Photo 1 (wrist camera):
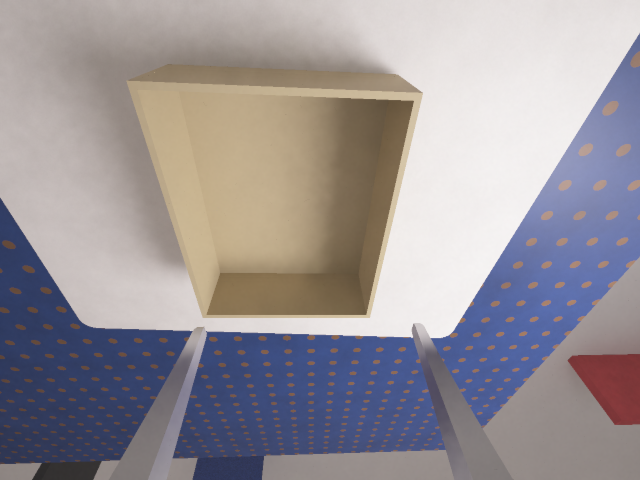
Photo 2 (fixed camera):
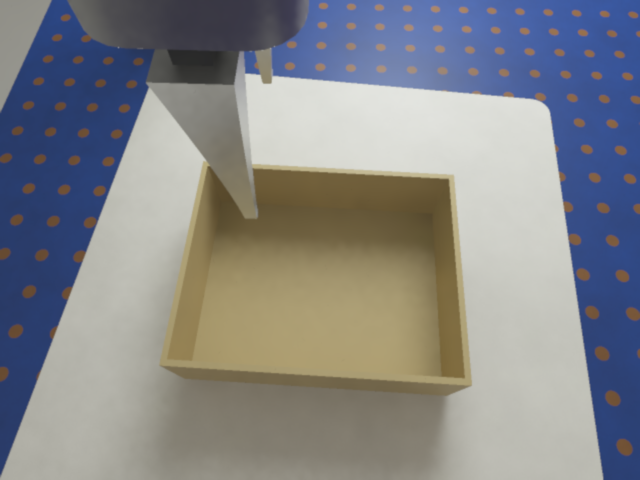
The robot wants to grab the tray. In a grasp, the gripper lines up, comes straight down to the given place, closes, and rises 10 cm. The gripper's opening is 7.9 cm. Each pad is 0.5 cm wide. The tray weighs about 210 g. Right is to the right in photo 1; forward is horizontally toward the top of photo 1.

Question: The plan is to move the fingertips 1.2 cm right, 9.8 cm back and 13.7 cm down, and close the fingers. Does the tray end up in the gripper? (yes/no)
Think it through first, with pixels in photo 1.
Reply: Open fingertips: (282, 268) and (365, 267)
Their height above the table: 2.2 cm
Way in: a finger hits the tray at (372, 293).
Answer: no
